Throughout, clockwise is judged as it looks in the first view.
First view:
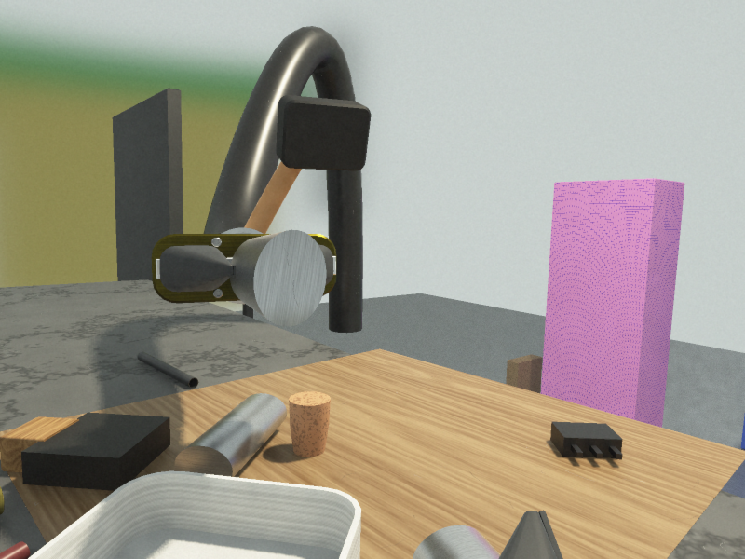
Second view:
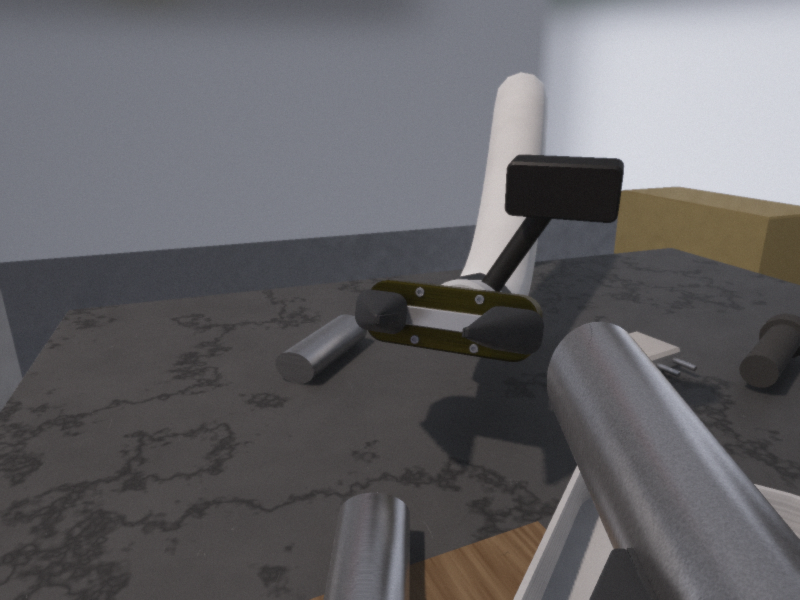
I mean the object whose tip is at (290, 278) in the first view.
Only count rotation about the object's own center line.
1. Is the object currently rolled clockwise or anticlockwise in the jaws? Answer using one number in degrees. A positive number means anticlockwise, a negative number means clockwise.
-9.5

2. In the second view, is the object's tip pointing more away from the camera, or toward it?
Away
